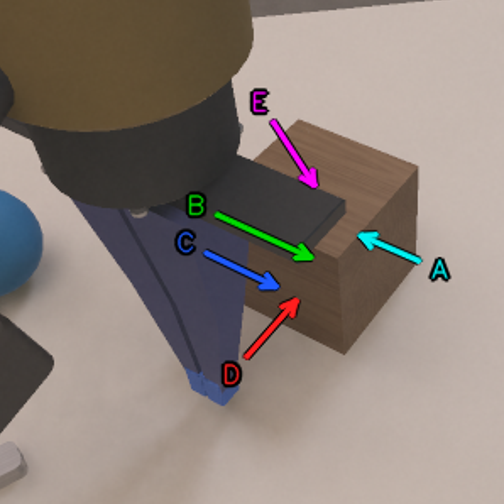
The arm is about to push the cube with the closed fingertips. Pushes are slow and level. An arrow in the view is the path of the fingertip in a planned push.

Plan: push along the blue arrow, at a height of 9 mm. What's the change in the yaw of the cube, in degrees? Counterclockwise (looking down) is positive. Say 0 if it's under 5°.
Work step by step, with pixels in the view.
The push goes from (206, 253) to (276, 286).
In the view, it goes mostly right.
The center of mass is at (321, 235). Projected to the push's height, it's at (324, 269).
The push's line passes below the center of mass.
Pushing right, below the center of mass, turns it counterclockwise.
Answer: 27
